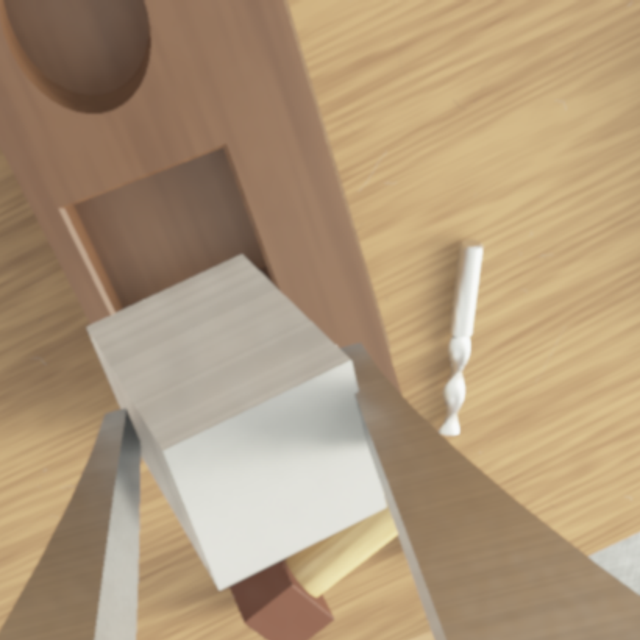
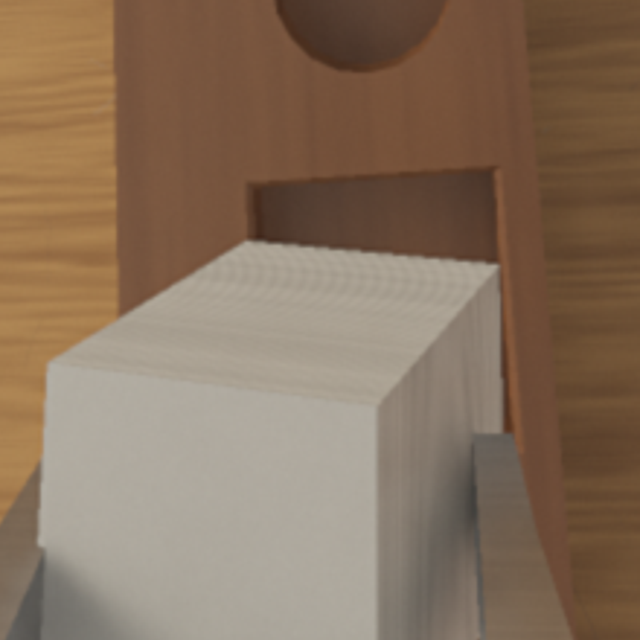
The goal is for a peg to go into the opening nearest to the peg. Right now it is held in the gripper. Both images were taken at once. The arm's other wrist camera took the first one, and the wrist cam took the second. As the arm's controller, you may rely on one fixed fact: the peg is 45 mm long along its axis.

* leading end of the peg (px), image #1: (189, 358)
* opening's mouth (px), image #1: (172, 250)
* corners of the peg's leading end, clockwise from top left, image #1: (86, 327), (242, 254), (281, 386), (140, 454)
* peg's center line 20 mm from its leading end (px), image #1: (225, 406)
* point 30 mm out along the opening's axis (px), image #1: (181, 319)
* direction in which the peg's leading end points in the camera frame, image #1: [-0.32, -0.50, 0.80]
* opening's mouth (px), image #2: (381, 314)
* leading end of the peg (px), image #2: (367, 402)
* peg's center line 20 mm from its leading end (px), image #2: (306, 471)
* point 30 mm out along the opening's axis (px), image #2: (373, 388)
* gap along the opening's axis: 42 mm
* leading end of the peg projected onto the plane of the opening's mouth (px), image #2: (379, 297)
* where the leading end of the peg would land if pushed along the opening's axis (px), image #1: (176, 258)
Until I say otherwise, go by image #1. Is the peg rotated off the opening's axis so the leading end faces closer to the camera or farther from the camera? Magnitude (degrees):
3.5 deg farther
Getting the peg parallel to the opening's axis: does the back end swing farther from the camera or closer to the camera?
farther
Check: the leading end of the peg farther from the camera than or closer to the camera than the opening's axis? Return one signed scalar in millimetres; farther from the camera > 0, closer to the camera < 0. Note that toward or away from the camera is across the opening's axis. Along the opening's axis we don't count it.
2
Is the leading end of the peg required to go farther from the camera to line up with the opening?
no
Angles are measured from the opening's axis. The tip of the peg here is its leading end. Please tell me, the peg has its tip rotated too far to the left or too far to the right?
Too far to the left.
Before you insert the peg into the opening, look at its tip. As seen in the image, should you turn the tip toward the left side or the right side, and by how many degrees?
The right side, 16.7 degrees
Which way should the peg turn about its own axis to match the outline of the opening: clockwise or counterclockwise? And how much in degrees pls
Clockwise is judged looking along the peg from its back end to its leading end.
3.8 deg counterclockwise
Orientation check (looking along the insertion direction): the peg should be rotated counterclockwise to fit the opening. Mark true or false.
True
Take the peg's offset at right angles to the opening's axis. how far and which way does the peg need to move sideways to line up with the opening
1 mm left
